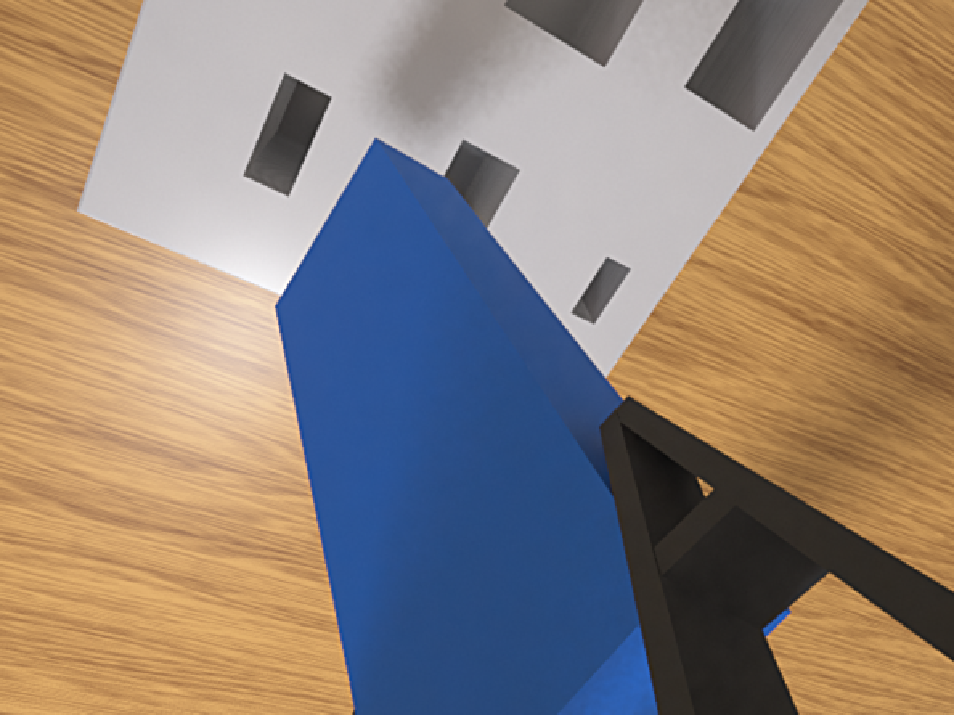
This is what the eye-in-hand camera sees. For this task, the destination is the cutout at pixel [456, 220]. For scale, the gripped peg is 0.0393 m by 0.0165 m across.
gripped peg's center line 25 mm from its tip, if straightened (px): [350, 296]
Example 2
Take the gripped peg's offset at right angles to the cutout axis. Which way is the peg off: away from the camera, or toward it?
toward
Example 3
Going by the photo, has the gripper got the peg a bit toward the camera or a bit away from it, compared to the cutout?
A bit toward the camera, 11 mm.
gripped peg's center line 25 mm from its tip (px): [388, 305]
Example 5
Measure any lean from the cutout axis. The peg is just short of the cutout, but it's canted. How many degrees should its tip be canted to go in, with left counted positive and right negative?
-14°
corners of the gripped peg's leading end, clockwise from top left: [375, 137], [447, 178], [347, 333], [274, 306]
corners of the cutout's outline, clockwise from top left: [462, 139], [520, 169], [450, 293], [395, 268]
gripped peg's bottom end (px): [360, 242]
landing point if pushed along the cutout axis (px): [372, 177]
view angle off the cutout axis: 19°
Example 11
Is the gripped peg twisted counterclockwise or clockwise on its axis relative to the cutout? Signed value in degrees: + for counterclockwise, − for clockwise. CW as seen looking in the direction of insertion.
-6
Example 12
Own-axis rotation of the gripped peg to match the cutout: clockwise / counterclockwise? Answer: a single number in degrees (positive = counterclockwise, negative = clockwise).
6
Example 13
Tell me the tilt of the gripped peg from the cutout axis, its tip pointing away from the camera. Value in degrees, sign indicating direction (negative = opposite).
-5
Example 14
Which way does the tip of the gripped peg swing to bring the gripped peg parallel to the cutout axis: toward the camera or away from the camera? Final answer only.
away
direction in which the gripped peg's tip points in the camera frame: [-0.36, -0.53, 0.77]
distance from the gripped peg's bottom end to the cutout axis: 24 mm
